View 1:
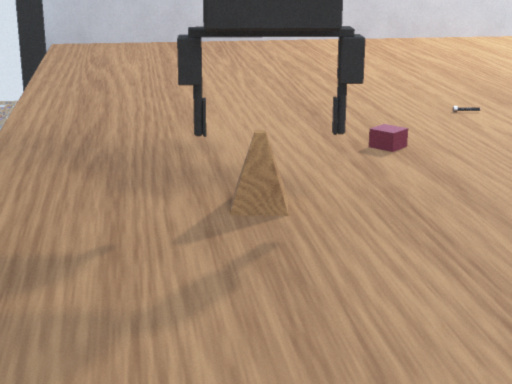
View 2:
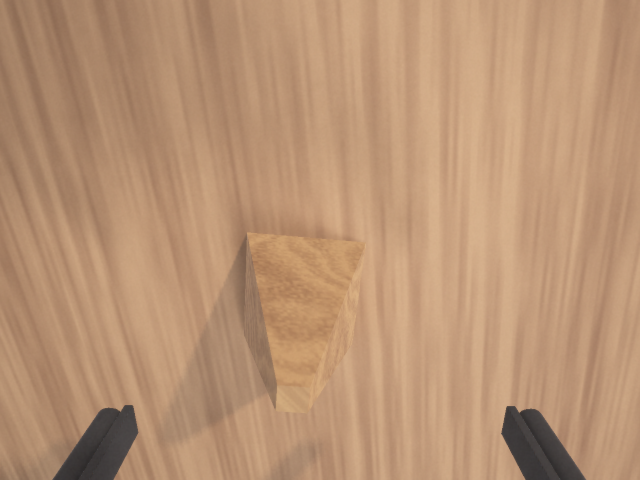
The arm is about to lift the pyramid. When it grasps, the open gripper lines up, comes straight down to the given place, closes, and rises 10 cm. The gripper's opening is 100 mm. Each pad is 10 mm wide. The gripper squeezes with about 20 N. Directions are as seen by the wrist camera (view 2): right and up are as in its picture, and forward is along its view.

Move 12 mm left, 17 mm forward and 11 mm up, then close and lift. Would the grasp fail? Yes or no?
No

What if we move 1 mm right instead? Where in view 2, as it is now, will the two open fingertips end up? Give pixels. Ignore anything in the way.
(139, 418) and (505, 419)

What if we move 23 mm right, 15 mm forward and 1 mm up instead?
(232, 393) and (554, 394)

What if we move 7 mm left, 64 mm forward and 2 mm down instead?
(187, 358) and (420, 359)

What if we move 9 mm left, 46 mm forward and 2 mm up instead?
(165, 360) and (425, 360)

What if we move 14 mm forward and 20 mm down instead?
(156, 464) and (483, 465)

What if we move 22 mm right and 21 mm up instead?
(215, 340) and (582, 341)
